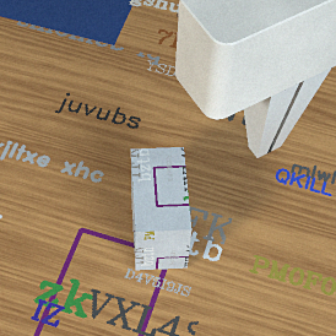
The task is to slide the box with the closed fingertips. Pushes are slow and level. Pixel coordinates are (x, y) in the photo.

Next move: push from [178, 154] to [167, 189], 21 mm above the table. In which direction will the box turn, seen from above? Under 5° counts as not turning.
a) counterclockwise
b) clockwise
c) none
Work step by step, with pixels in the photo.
In the photo, it goes mostly down.
The center of mass is at [159, 209]. Projected to the push's height, it's at [159, 214].
The push's line passes through the center of mass.
Pushing down, through the center of mass, slides it with almost no turn.
Answer: c
